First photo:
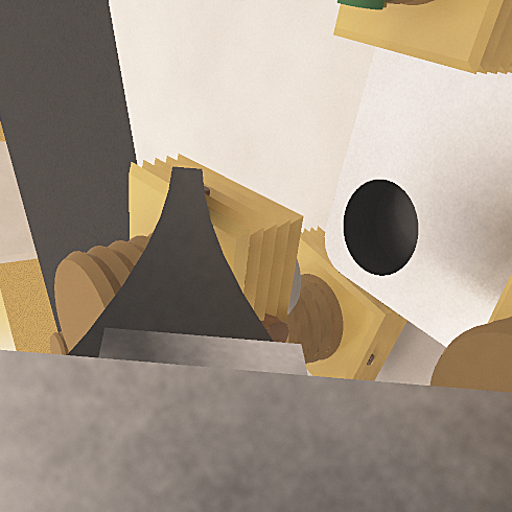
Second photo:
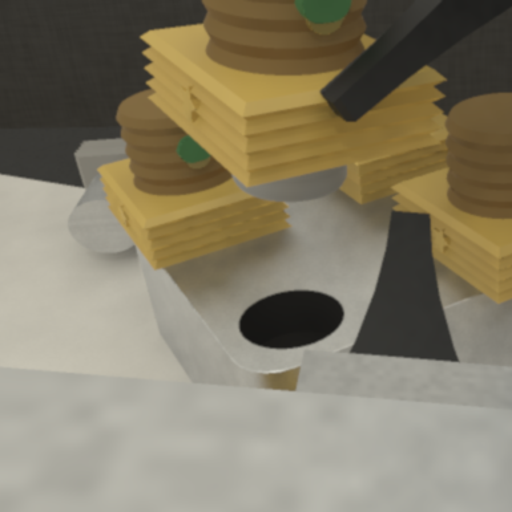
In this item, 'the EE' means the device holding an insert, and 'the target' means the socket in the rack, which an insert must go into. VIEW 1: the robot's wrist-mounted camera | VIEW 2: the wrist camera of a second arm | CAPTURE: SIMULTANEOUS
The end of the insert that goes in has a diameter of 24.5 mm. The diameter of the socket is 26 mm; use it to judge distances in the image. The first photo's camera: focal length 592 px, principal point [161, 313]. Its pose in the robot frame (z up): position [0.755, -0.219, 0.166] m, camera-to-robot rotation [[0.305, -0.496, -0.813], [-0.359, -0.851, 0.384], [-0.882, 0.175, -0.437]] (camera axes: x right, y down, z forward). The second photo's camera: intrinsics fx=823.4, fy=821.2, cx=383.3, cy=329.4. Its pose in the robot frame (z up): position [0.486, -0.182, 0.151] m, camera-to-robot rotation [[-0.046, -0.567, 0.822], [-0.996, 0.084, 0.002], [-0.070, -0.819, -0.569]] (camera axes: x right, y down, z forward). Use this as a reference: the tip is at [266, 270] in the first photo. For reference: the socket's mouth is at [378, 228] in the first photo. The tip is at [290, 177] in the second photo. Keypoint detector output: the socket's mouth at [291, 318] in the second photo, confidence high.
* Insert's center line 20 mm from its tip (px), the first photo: [199, 291]
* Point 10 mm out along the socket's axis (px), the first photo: [350, 232]
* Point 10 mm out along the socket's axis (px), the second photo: [285, 283]
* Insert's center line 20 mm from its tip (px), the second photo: [287, 86]
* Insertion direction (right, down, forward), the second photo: [0.07, 0.82, 0.57]
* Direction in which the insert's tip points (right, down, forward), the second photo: [-0.04, 0.81, 0.58]
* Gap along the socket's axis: 38 mm
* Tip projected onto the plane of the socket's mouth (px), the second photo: [311, 323]
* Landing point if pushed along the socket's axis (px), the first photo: [380, 250]

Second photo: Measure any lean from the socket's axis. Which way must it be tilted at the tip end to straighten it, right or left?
right

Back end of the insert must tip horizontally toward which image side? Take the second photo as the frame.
Left

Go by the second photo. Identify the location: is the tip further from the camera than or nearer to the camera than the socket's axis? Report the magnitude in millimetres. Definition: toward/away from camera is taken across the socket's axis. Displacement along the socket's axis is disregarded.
4 mm nearer

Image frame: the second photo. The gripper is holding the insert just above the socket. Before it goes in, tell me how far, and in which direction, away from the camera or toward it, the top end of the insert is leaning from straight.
2 degrees, toward the camera
